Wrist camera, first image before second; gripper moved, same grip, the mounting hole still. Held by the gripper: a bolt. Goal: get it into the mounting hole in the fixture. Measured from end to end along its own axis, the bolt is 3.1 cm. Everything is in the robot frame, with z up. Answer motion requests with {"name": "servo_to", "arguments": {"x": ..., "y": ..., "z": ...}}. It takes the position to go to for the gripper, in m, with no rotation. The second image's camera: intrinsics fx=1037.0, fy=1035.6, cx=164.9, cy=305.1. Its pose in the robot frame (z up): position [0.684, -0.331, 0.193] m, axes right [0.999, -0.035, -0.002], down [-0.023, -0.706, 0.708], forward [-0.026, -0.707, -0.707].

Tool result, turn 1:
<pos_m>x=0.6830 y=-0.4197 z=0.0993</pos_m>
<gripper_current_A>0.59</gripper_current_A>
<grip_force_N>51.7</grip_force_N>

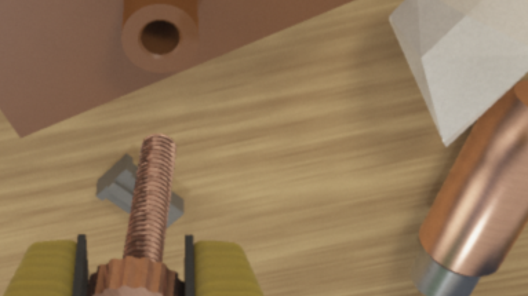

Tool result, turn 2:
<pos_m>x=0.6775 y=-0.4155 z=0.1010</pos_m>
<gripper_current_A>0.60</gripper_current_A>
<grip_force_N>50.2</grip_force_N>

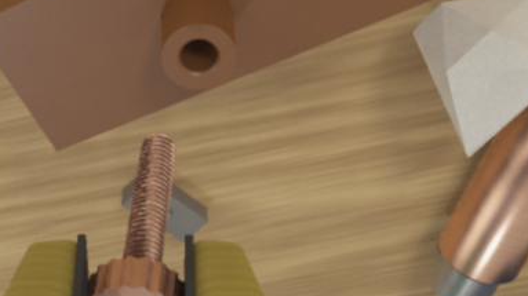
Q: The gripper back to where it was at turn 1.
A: {"name": "servo_to", "arguments": {"x": 0.6830, "y": -0.4197, "z": 0.0993}}

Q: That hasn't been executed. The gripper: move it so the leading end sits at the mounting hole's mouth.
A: {"name": "servo_to", "arguments": {"x": 0.6833, "y": -0.4135, "z": 0.0821}}
